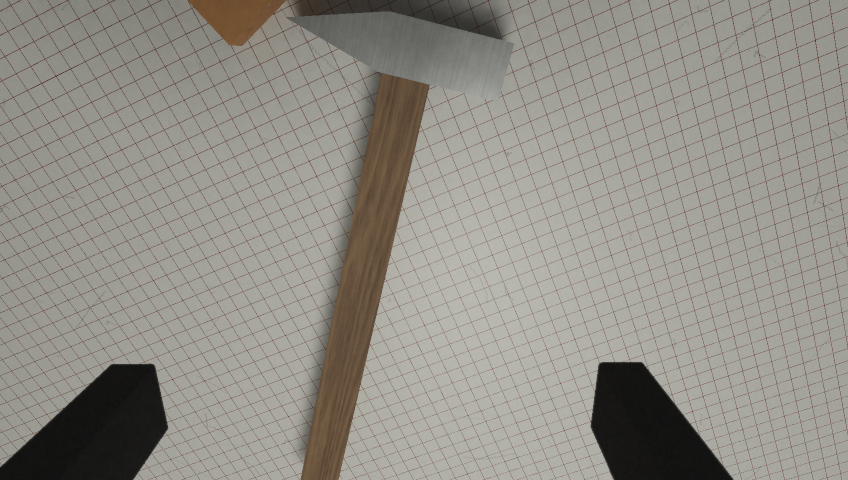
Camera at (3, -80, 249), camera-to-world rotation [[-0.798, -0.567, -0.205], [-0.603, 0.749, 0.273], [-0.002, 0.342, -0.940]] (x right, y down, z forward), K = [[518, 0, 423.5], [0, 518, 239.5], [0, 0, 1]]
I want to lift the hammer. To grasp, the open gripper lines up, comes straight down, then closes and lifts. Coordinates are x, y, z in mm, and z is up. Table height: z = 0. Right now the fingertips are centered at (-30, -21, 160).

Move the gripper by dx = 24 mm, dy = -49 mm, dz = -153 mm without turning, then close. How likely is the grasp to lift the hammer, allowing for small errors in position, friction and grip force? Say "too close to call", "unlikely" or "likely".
likely

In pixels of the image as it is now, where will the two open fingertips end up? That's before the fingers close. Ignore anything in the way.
(327, 83) and (526, 82)

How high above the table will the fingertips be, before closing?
7 mm

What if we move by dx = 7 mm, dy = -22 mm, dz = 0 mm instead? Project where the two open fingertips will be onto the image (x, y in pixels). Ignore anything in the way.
(183, 303) and (648, 301)

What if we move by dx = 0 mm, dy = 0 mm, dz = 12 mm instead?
(131, 437) and (613, 436)

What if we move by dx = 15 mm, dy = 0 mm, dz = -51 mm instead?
(198, 262) and (503, 261)
